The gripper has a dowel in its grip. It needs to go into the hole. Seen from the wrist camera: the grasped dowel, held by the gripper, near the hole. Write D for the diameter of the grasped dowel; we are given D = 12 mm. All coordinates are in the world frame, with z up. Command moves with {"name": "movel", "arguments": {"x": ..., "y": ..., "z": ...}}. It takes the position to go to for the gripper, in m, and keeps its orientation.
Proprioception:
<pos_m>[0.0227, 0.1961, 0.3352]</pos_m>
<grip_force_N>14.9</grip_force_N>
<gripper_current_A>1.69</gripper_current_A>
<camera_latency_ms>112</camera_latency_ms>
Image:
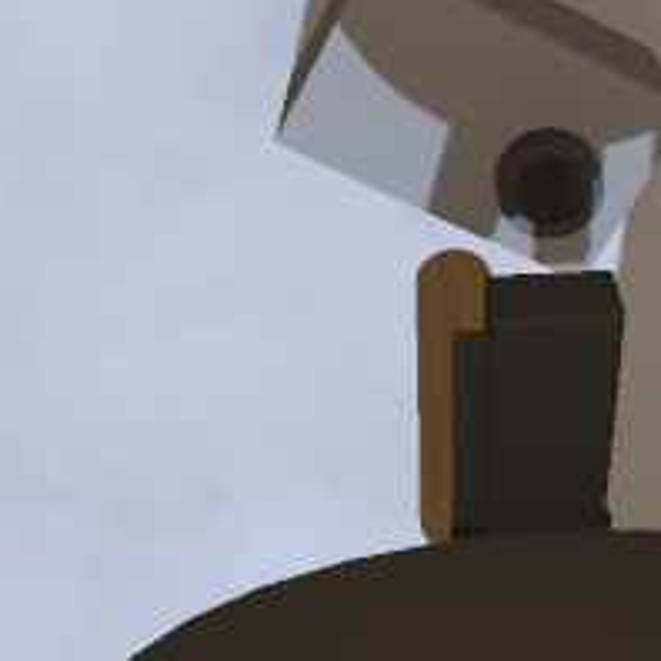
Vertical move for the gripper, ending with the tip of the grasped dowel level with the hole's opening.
{"name": "movel", "arguments": {"x": 0.0227, "y": 0.1961, "z": 0.3301}}

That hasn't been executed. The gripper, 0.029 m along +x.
{"name": "movel", "arguments": {"x": 0.0517, "y": 0.1961, "z": 0.3352}}

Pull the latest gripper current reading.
1.69 A
